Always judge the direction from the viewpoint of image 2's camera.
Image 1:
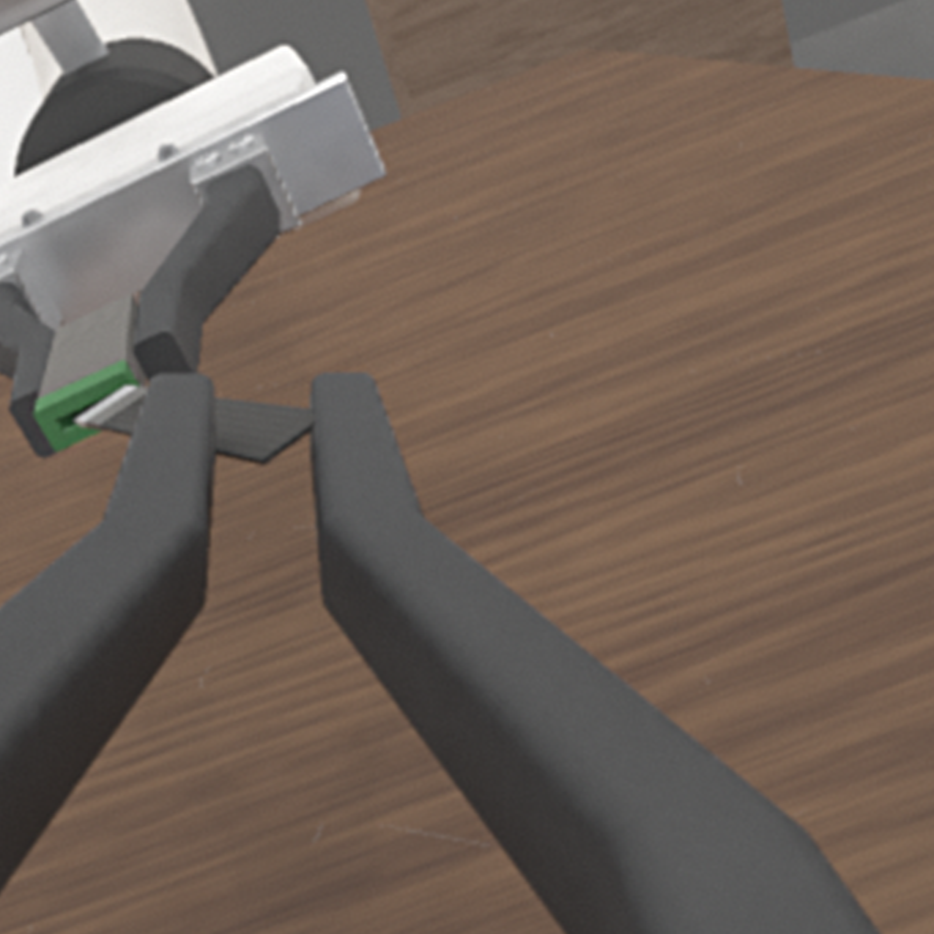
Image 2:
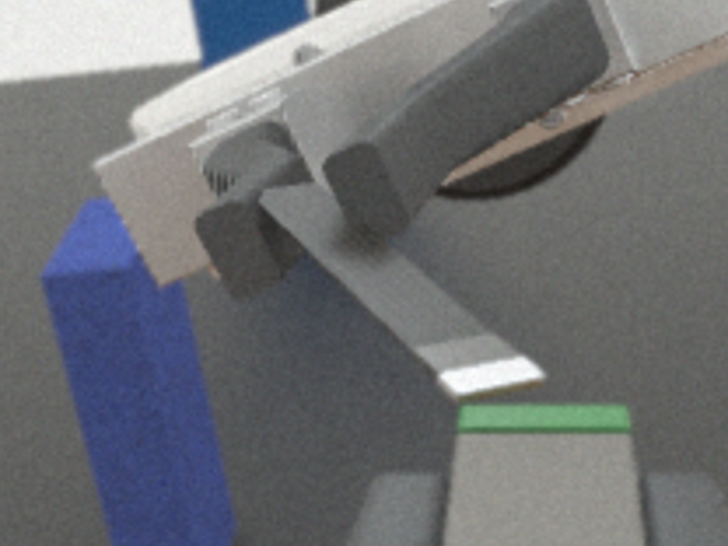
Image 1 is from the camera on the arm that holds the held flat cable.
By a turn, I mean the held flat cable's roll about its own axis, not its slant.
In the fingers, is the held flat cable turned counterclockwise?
No

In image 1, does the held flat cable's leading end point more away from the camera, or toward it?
Away
